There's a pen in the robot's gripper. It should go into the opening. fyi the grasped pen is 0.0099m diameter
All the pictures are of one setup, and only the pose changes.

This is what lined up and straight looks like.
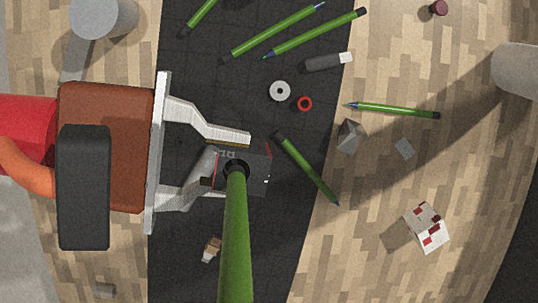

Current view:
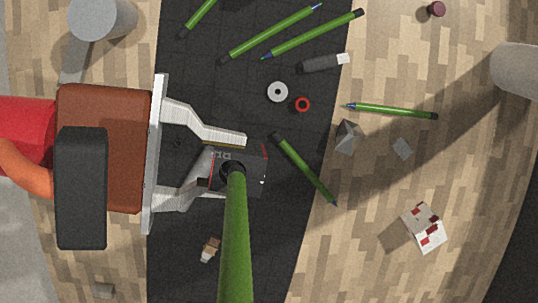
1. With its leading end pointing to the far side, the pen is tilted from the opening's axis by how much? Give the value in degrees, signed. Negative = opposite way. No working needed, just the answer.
0
